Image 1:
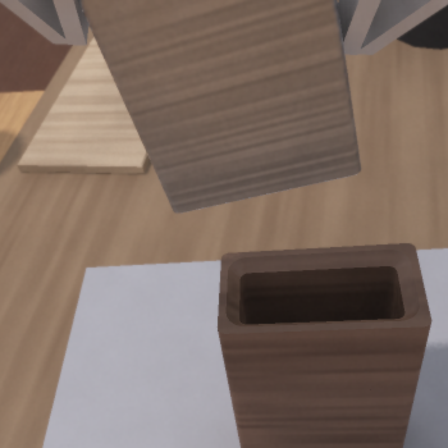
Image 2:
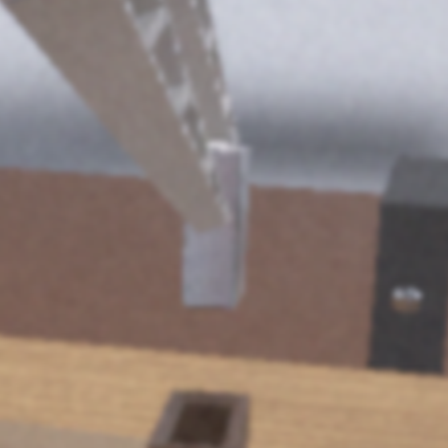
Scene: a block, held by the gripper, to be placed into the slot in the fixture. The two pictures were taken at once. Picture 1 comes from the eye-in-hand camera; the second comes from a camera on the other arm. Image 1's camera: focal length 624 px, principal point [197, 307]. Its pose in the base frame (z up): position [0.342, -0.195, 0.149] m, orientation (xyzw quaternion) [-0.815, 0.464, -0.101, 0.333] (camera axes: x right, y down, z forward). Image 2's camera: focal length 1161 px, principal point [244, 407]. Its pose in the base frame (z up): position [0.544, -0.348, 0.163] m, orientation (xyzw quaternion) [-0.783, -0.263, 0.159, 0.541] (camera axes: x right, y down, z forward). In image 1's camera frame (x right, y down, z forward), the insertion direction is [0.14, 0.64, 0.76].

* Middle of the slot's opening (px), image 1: [318, 287]
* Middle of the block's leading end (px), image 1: [263, 171]
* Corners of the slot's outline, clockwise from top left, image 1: [239, 265], [397, 257], [407, 310], [237, 317]
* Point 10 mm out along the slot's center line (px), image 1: [319, 244]
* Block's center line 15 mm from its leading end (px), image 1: [235, 77]
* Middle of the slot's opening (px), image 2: [202, 417]
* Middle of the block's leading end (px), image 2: [214, 300]
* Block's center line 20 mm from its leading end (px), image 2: [218, 205]
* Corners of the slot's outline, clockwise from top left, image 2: [184, 393], [235, 397], [221, 443], [164, 439]
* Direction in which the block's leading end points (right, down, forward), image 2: [-0.05, 0.98, 0.21]
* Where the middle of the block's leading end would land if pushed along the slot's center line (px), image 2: [211, 404]
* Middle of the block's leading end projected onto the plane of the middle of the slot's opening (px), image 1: [272, 284]

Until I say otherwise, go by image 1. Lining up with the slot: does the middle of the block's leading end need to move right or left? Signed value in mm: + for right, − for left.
+7.7

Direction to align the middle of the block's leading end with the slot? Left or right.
Right

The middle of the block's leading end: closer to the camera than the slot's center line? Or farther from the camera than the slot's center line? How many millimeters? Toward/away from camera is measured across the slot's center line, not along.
1.0 mm farther

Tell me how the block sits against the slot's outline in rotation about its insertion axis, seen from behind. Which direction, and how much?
Counterclockwise, 2 degrees

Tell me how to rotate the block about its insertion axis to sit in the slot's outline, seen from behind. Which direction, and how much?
Clockwise, 2 degrees

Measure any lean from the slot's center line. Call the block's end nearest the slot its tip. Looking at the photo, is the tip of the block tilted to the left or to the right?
To the right.

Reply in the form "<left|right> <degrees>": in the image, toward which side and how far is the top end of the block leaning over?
left 9

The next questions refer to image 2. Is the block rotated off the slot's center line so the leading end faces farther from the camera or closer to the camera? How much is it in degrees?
9° closer

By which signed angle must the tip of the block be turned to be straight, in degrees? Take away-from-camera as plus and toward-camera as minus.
+9°
